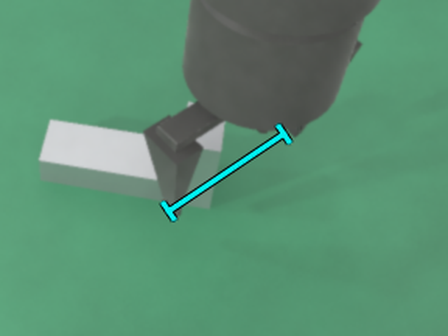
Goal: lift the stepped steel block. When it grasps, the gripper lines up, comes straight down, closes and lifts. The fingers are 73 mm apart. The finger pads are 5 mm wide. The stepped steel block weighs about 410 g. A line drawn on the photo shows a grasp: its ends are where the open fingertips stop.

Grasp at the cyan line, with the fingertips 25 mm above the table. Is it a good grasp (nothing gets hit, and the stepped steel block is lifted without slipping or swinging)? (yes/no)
no
